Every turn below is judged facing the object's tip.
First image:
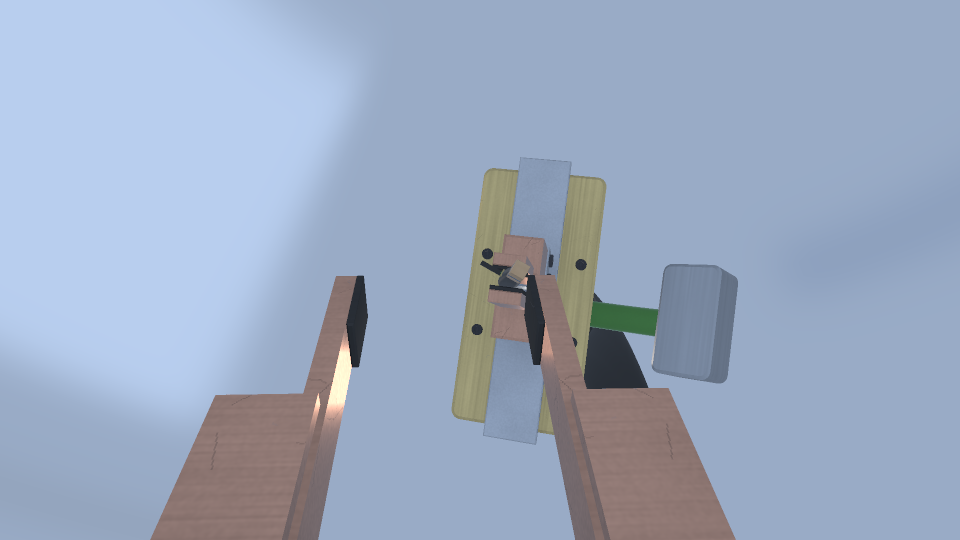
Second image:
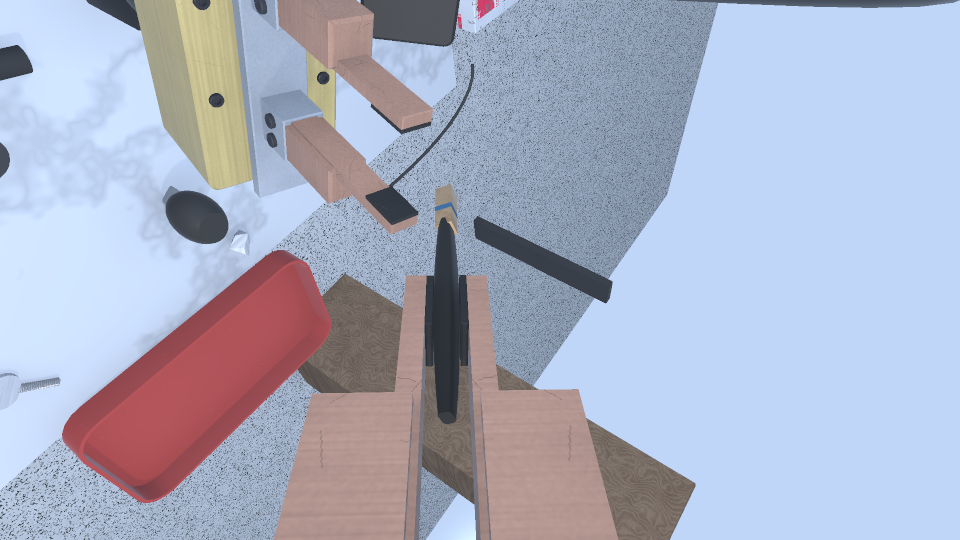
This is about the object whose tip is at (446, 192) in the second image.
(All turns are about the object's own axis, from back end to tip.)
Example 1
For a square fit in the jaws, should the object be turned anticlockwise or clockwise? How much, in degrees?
anticlockwise, 22°
